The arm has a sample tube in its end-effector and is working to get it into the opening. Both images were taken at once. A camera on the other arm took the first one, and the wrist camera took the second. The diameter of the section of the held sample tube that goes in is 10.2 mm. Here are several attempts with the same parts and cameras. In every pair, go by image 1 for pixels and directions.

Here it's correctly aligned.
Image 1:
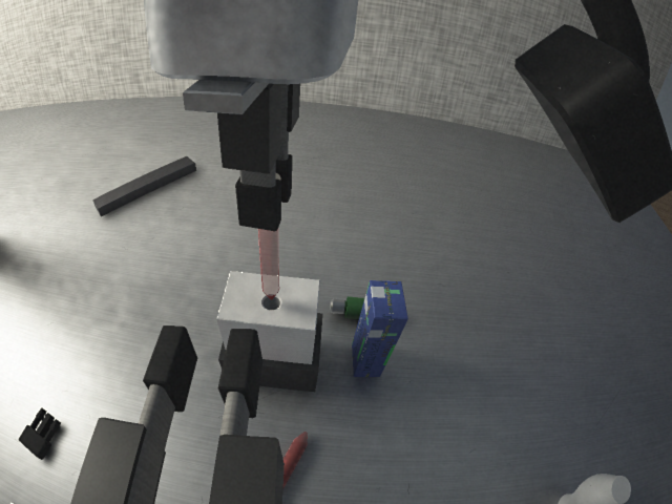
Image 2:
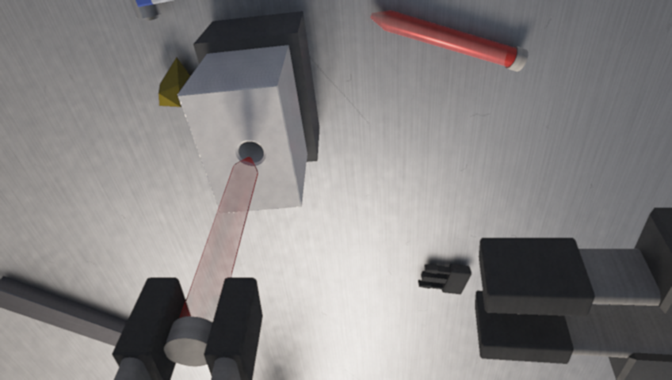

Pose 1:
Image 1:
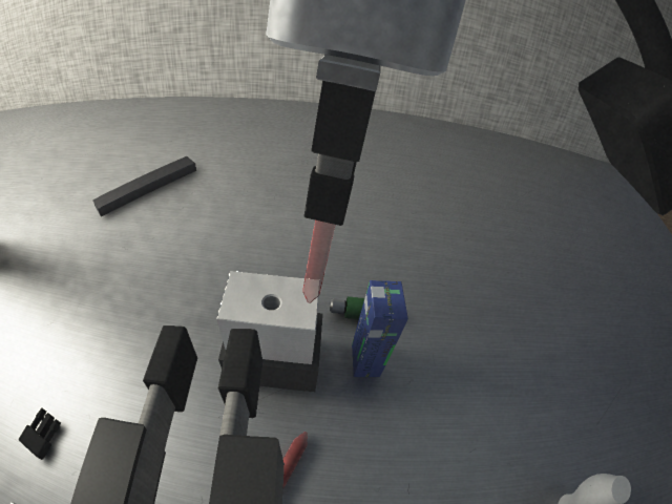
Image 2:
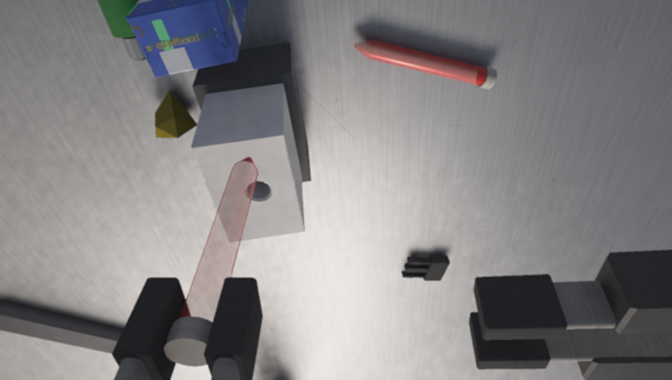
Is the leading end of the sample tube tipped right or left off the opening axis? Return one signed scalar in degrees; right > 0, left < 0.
-5
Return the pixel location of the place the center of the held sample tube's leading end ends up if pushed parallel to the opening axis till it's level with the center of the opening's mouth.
[308, 307]
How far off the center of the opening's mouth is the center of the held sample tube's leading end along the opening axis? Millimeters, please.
6.4 mm
